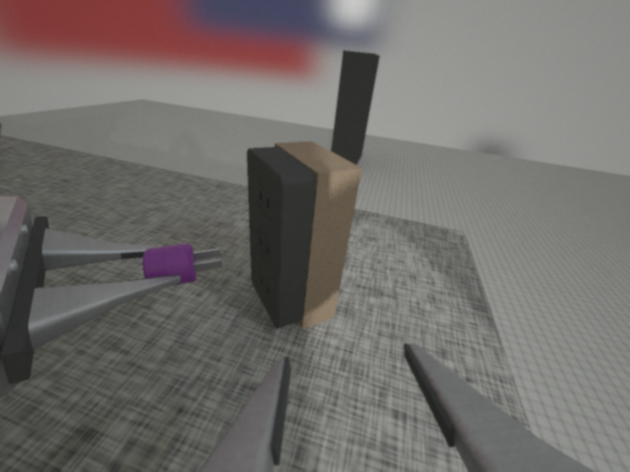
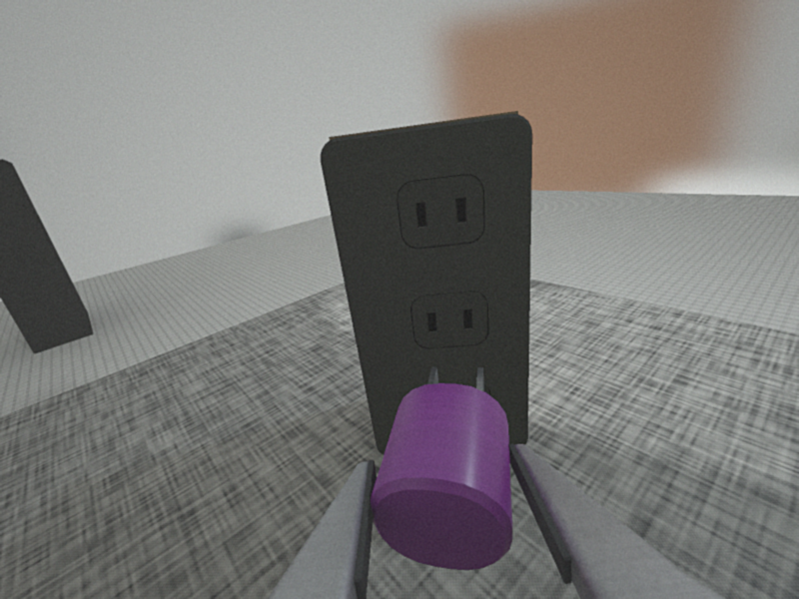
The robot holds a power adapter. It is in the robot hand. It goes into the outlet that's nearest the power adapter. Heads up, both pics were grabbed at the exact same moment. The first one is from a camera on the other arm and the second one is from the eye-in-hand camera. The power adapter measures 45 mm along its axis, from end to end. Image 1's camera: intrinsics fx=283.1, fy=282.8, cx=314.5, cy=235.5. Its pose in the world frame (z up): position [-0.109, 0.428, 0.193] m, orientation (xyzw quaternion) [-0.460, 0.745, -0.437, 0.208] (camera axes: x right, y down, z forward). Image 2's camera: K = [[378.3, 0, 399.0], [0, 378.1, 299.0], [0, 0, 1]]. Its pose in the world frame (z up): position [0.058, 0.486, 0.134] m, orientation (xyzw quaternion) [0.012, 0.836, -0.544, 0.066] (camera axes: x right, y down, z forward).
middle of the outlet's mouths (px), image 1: [264, 247]
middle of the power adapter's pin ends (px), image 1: [220, 257]
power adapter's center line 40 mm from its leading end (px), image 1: [156, 268]
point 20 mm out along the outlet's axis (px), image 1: [237, 253]
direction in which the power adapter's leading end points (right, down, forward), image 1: [0.94, -0.14, 0.31]
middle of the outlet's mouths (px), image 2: [449, 321]
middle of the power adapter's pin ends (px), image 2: [457, 375]
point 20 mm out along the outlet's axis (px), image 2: [454, 351]
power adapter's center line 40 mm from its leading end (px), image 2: [440, 508]
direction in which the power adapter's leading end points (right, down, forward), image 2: [0.21, -0.45, 0.87]
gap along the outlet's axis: 31.6 mm
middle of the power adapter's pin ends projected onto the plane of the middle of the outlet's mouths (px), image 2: [450, 323]
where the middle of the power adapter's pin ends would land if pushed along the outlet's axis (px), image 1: [264, 247]
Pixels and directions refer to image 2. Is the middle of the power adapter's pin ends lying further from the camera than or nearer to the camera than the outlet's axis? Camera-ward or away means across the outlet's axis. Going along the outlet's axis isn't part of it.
further
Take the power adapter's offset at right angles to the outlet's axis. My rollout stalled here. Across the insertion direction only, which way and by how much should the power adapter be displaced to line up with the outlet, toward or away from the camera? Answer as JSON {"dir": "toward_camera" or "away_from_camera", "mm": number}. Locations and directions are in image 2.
{"dir": "toward_camera", "mm": 0.9}
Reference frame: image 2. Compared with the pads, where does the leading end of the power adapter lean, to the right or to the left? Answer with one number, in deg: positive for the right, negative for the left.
14
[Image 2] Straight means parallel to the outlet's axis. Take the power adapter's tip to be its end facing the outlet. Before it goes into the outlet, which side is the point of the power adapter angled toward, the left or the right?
It's angled toward the right.
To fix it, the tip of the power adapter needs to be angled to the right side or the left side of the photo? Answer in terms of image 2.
It needs to be angled to the left side.
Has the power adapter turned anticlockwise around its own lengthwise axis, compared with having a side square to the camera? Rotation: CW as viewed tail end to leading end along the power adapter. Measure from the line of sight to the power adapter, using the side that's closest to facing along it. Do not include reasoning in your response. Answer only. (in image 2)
yes
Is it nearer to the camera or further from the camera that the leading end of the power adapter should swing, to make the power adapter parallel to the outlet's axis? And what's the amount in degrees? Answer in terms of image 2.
further, 2°
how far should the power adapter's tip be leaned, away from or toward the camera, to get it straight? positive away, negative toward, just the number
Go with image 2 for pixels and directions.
+2°
